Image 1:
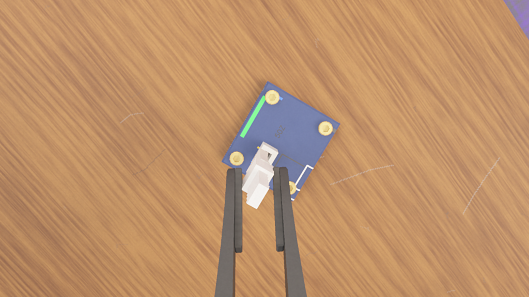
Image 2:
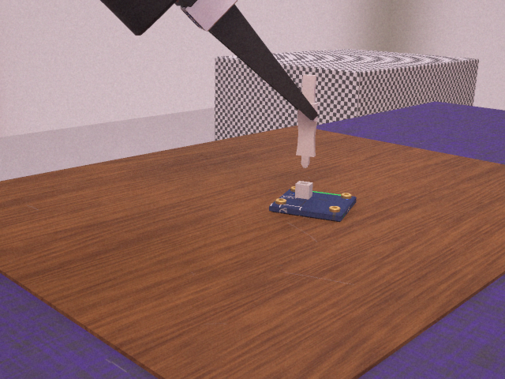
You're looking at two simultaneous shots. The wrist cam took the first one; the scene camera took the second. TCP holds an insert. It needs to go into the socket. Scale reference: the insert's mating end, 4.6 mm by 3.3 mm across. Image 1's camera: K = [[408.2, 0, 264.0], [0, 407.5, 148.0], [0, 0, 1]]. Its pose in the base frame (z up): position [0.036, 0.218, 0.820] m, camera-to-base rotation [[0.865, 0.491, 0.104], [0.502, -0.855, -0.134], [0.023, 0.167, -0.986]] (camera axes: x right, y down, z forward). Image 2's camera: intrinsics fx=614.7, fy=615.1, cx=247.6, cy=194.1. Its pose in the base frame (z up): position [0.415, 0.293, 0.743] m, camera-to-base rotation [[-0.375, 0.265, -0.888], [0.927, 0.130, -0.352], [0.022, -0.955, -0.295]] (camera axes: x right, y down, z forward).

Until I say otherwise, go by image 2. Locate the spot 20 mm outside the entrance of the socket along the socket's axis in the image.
x=305, y=152

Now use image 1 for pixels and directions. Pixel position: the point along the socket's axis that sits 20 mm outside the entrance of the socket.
x=267, y=166

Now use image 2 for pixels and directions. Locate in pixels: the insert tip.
x=305, y=167

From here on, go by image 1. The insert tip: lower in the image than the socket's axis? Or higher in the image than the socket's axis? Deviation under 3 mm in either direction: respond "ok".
ok

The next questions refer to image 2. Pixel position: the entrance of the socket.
x=304, y=183

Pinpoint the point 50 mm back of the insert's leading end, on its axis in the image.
x=309, y=87

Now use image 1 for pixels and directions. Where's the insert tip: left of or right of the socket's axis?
left

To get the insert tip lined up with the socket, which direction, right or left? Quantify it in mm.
right, 4 mm

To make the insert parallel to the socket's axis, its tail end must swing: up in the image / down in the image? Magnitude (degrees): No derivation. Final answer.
0°

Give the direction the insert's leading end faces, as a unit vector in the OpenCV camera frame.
[-0.02, -0.17, 0.99]

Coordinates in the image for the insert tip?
x=257, y=158

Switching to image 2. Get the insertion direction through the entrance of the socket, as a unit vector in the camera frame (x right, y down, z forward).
[-0.02, 0.96, 0.29]

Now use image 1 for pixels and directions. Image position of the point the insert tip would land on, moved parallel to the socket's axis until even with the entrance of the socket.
x=257, y=154

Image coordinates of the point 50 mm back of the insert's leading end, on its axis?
x=257, y=189

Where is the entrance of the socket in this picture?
x=266, y=157

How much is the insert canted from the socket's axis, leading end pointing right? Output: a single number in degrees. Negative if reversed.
0

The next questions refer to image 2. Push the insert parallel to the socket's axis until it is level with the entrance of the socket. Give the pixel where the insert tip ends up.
x=304, y=181

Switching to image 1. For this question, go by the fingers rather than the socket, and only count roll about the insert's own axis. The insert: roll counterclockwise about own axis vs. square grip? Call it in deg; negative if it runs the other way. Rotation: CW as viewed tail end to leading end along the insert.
-31

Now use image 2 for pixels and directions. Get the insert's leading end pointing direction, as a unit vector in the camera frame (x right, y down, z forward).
[-0.02, 0.96, 0.29]

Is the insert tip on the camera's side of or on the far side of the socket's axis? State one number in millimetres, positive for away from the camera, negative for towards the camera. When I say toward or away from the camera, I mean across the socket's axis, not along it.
4

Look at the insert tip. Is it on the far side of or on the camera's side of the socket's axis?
far side
